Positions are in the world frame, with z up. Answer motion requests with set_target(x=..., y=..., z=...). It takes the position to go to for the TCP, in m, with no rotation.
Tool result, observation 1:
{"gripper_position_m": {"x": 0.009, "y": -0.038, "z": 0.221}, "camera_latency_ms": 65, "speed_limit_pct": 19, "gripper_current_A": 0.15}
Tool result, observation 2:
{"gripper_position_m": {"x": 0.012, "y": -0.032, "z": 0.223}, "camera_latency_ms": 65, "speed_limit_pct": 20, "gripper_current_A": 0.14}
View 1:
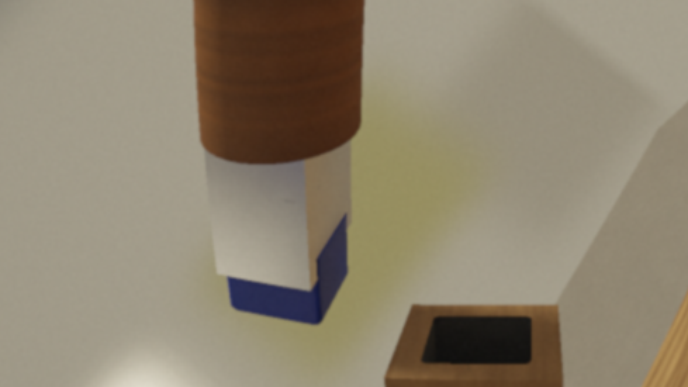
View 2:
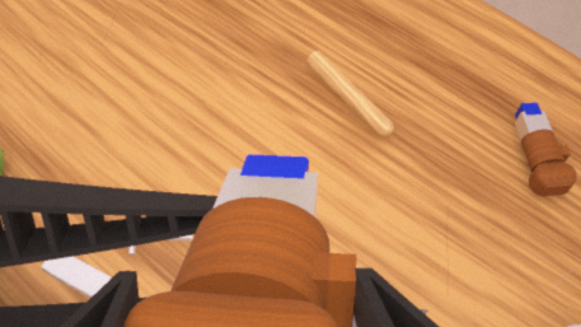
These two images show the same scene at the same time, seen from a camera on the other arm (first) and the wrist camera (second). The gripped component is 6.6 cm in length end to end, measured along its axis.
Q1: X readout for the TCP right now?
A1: 0.012
